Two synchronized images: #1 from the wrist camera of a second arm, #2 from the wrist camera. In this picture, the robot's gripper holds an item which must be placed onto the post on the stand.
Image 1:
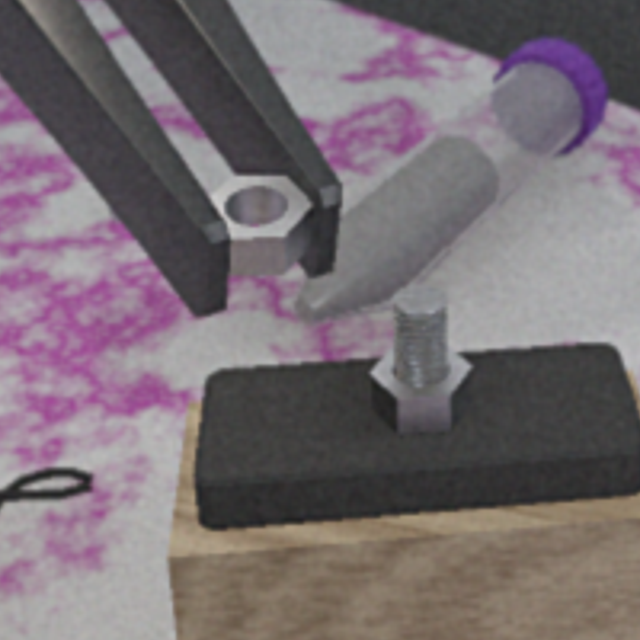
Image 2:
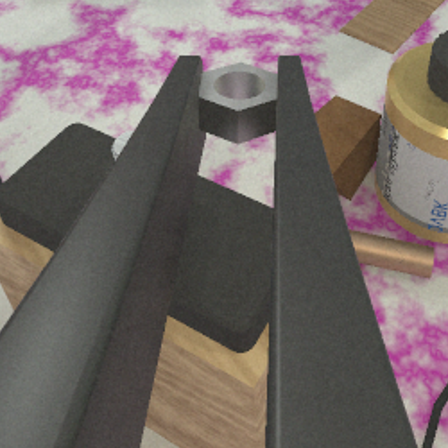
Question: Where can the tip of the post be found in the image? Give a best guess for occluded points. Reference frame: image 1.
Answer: (419, 298)

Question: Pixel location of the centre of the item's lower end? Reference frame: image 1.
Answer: (257, 245)

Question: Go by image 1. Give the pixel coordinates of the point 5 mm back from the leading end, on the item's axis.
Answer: (256, 216)

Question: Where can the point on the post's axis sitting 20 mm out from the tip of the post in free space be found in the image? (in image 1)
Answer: (416, 174)

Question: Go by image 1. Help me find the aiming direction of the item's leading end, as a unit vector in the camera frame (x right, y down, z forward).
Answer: [-0.06, 0.85, 0.52]

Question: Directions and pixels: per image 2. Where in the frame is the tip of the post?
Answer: (132, 143)

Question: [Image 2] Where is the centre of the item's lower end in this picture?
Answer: (239, 118)

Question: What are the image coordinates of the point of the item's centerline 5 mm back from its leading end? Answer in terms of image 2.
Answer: (239, 94)

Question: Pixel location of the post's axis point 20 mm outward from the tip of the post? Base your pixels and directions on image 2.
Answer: (115, 62)

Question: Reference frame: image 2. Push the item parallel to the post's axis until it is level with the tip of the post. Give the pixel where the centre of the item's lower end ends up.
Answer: (242, 169)

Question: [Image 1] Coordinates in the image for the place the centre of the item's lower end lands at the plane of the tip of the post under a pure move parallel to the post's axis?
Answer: (264, 326)

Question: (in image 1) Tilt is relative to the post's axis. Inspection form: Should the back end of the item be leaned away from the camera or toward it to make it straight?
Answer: The back end should be leaned 9° away from the camera.

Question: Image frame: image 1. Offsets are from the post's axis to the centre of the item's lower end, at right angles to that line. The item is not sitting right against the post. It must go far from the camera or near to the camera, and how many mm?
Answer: Far from the camera, by 4.2 mm.

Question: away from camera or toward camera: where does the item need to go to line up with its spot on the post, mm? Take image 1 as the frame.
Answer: away from camera, 4.2 mm

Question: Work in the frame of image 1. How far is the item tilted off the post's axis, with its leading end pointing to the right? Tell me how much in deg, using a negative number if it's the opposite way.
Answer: -2

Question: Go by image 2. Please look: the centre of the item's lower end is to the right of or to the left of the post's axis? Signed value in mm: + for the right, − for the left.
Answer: +19.3

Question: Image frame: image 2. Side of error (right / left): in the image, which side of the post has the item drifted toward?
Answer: Right

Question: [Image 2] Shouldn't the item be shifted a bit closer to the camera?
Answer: No

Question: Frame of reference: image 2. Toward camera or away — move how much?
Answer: 11.0 mm away from the camera.
